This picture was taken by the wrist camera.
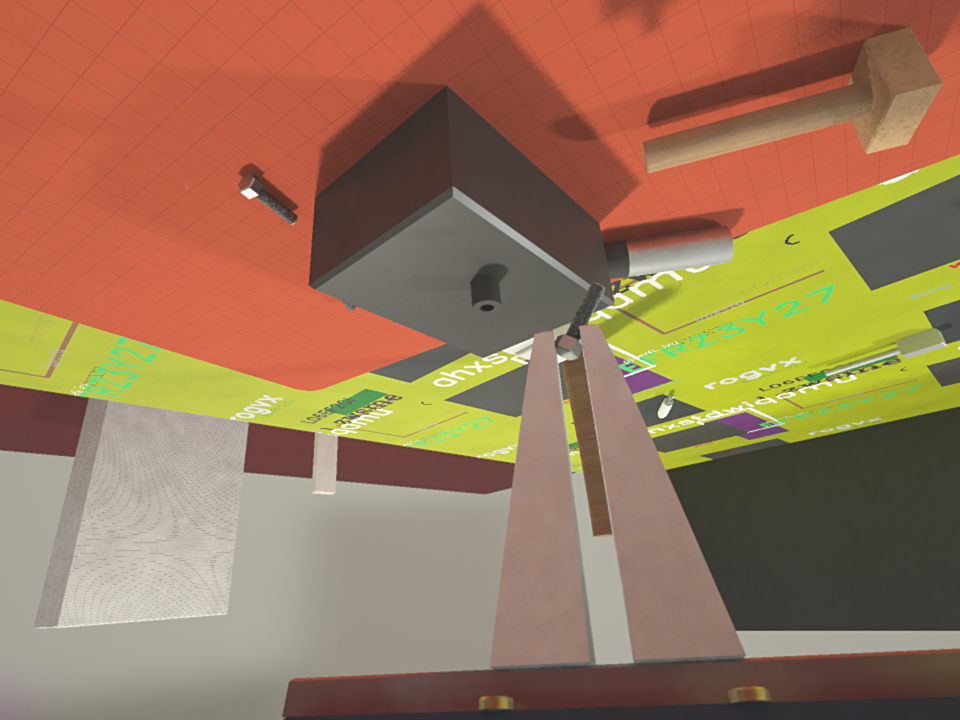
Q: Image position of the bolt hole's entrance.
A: (486, 308)
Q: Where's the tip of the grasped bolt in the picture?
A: (598, 286)
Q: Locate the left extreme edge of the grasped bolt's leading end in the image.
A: (590, 284)
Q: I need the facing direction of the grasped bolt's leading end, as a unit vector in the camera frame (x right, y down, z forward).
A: [0.47, -0.85, 0.25]
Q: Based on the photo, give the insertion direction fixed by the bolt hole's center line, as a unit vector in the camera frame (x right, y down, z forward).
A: [-0.07, -0.91, 0.40]
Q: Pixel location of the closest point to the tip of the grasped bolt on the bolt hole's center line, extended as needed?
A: (488, 331)
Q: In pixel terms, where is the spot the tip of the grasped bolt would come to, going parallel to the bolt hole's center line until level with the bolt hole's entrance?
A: (593, 261)
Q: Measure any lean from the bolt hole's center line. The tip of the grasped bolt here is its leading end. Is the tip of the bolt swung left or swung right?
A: It's swung right.
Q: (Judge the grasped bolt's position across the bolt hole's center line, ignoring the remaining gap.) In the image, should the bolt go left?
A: Yes
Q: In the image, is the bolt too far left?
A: No
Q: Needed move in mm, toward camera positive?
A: -16.9 mm
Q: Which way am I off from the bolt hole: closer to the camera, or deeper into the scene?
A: Closer to the camera.
